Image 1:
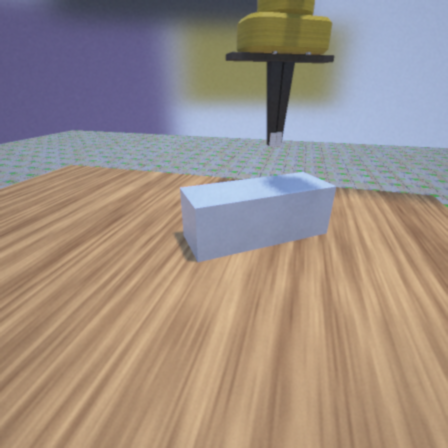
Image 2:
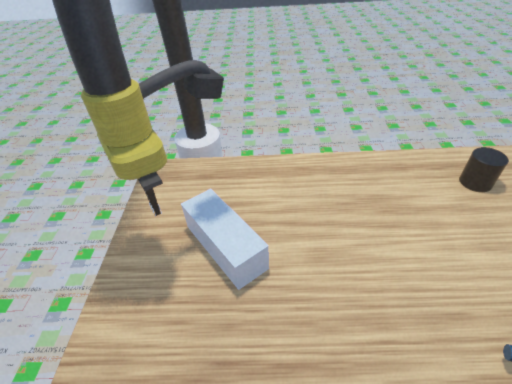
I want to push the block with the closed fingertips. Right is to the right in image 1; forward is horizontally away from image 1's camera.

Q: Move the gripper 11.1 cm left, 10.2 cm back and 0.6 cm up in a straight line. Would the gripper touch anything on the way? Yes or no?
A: No
